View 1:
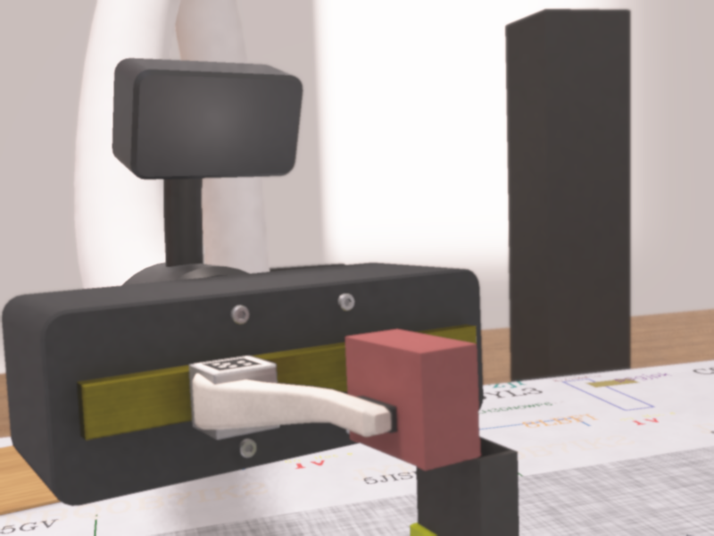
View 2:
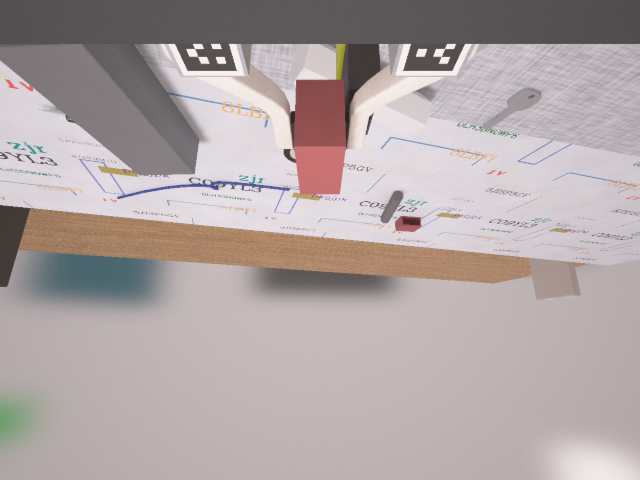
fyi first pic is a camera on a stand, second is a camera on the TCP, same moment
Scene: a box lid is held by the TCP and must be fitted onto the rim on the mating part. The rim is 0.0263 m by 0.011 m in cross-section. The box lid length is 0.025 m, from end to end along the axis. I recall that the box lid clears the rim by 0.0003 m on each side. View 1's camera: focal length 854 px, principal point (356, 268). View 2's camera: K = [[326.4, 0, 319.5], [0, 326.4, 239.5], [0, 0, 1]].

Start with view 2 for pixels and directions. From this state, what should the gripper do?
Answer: Twist the box lid 2 degrees clockwise, as seen from its rear end. Shift the box lid 14.1 mm right and 2.3 mm away from the camera. Then push it straight on.
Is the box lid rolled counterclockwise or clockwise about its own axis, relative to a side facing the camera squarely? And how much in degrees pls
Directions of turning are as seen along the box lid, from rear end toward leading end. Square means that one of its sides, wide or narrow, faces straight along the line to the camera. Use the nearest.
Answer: 0 degrees
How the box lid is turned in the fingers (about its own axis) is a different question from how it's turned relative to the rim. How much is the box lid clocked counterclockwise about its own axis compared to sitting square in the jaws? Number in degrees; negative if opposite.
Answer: 0
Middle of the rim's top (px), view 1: (464, 441)
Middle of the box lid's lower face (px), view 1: (412, 448)
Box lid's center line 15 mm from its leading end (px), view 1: (409, 384)
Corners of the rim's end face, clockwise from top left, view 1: (414, 431), (450, 424), (518, 451), (480, 460)
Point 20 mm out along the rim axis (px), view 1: (462, 359)
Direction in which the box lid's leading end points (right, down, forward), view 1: [0.05, 1.00, 0.08]
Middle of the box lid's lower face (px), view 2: (320, 112)
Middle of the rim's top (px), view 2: (358, 112)
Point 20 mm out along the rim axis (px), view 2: (360, 161)
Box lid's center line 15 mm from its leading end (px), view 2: (320, 147)
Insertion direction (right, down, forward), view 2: [0.01, -0.96, 0.29]
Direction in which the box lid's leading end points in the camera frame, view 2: [0.00, -0.95, 0.32]
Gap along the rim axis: 0.9 mm
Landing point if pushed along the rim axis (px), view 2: (320, 110)
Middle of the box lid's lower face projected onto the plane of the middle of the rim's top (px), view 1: (412, 451)
